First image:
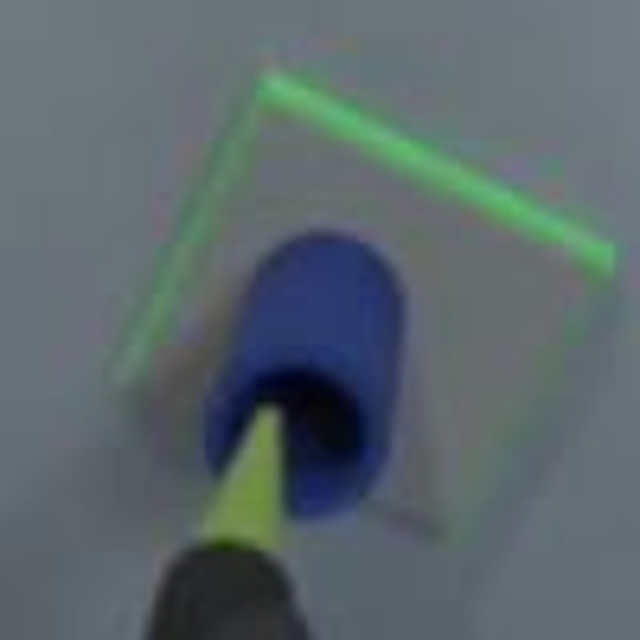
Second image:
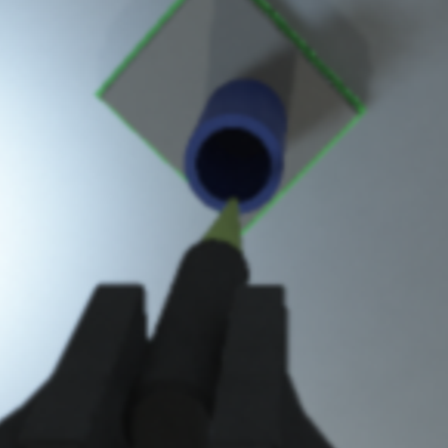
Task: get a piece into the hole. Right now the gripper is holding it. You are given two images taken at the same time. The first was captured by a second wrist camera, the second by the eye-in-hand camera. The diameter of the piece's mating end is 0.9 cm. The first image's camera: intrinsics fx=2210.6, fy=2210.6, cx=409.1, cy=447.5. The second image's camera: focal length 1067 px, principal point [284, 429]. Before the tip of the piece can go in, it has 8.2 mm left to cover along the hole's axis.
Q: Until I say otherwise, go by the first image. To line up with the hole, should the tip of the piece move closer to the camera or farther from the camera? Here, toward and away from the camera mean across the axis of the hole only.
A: Farther

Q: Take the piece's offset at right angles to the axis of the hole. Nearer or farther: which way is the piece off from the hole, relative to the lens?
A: Nearer
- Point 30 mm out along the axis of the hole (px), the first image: [268, 557]
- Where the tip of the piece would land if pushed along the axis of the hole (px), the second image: [235, 192]
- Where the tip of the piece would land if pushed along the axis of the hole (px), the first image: [276, 388]
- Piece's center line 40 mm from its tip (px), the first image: [227, 599]
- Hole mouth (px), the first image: [296, 434]
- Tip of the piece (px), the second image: [233, 204]
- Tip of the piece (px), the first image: [268, 417]
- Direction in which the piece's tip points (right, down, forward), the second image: [0.03, -0.44, 0.90]
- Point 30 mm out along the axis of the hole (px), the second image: [222, 208]

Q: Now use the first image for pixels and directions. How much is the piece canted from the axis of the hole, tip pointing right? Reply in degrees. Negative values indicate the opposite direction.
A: -0.8
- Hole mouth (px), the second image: [233, 165]
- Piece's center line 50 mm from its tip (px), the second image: [208, 295]
